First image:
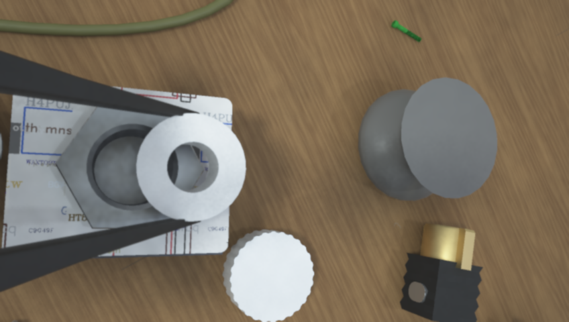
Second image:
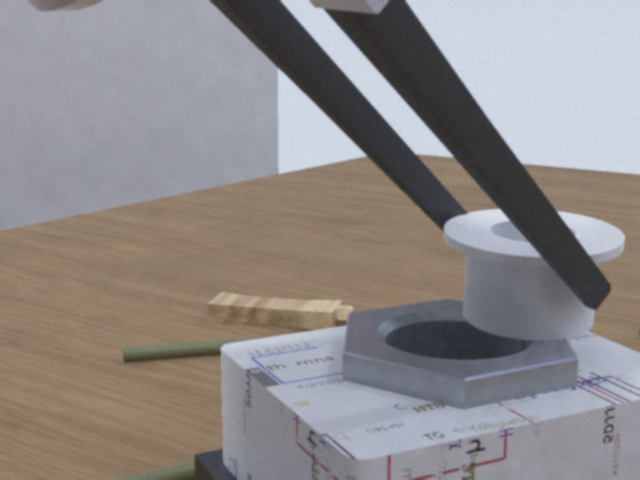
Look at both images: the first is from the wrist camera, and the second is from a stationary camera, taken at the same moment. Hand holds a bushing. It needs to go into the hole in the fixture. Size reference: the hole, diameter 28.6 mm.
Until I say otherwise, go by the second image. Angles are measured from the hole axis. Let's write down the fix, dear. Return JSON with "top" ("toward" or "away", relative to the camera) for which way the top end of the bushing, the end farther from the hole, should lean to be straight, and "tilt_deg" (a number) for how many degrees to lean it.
{"top": "away", "tilt_deg": 4}

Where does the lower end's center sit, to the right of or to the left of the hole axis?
Right

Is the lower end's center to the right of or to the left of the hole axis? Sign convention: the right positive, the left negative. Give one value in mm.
15

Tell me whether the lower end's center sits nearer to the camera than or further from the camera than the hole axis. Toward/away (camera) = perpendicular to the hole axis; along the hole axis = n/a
Further

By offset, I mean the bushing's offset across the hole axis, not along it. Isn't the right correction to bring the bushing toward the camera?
Yes
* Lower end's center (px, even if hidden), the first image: [186, 167]
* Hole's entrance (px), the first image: [134, 166]
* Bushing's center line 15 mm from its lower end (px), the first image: [191, 167]
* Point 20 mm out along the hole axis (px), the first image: [137, 163]
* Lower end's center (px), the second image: [527, 316]
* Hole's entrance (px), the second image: [455, 333]
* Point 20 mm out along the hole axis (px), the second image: [458, 238]
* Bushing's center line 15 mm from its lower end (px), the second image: [531, 249]
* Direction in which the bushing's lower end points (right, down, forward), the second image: [0.00, 0.96, 0.28]
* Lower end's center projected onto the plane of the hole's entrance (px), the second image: [527, 320]
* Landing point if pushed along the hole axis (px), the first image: [185, 167]

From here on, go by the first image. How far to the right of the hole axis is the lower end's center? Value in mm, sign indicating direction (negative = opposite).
19
